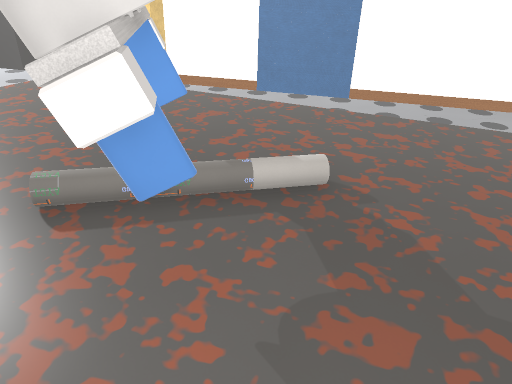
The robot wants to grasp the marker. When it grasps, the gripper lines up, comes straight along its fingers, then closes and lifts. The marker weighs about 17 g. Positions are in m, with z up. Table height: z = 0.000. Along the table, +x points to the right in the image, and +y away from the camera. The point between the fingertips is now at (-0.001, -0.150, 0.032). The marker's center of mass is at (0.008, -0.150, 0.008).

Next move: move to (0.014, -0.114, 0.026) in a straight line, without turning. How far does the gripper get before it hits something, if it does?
All the way
